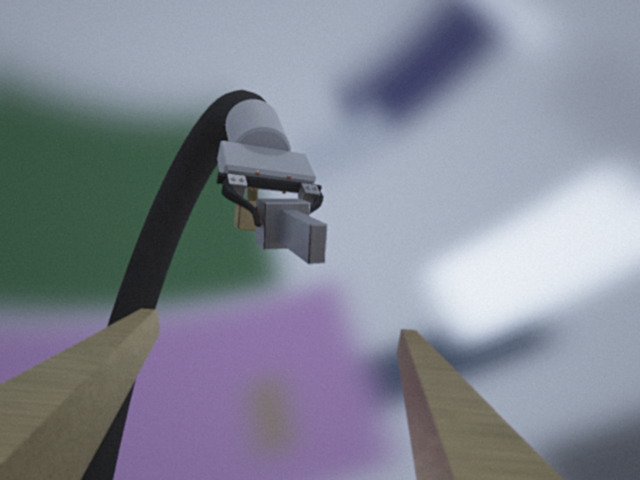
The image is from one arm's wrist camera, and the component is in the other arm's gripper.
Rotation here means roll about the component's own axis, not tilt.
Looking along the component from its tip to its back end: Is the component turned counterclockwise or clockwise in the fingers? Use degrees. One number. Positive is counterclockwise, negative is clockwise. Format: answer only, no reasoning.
+5.6
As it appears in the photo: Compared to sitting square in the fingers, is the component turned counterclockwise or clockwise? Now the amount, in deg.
Counterclockwise, 5.6°
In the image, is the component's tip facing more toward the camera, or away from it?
Toward
